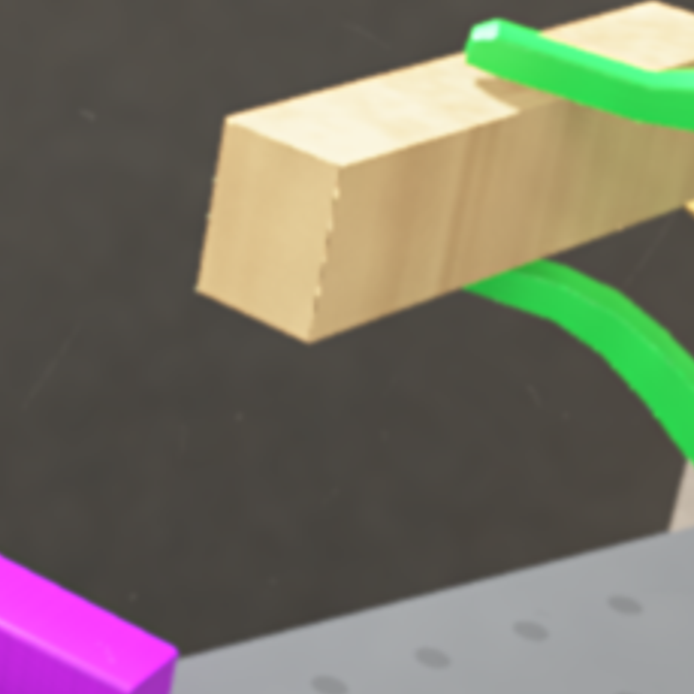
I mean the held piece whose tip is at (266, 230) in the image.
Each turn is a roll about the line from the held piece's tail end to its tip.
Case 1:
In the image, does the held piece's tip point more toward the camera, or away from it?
toward
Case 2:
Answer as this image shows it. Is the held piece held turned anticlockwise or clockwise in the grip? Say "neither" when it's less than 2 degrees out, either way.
anticlockwise
